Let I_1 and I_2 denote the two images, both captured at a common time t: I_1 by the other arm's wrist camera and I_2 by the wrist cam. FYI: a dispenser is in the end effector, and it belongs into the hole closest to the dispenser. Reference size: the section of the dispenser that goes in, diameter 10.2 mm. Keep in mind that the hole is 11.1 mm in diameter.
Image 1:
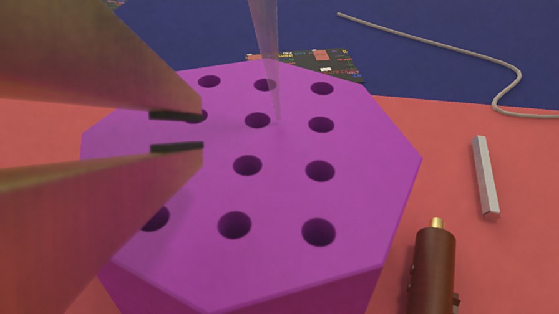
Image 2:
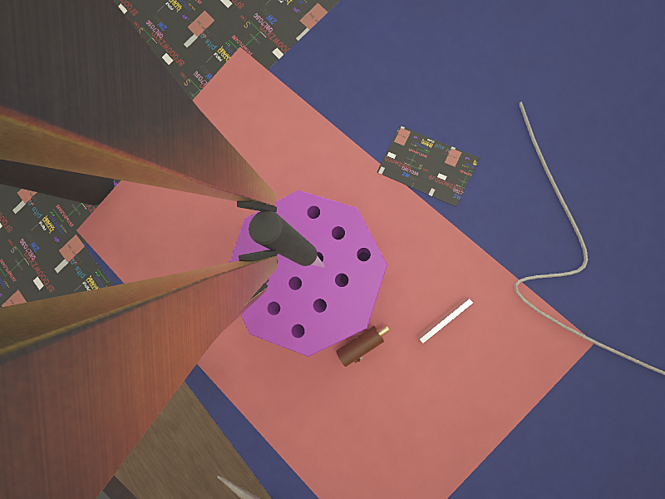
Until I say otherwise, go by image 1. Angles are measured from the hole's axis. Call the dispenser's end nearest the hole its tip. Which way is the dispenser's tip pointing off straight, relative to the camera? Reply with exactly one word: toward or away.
toward
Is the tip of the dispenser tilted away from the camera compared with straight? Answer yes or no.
no
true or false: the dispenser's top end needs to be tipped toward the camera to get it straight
true
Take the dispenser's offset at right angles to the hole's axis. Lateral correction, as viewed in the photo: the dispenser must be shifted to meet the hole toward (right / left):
Left
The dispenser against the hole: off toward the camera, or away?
toward the camera
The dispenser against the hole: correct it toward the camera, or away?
away
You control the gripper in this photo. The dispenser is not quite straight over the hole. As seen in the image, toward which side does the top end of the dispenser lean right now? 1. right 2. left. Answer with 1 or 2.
2
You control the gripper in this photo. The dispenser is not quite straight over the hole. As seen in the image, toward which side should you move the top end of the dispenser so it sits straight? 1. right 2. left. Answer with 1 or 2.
1
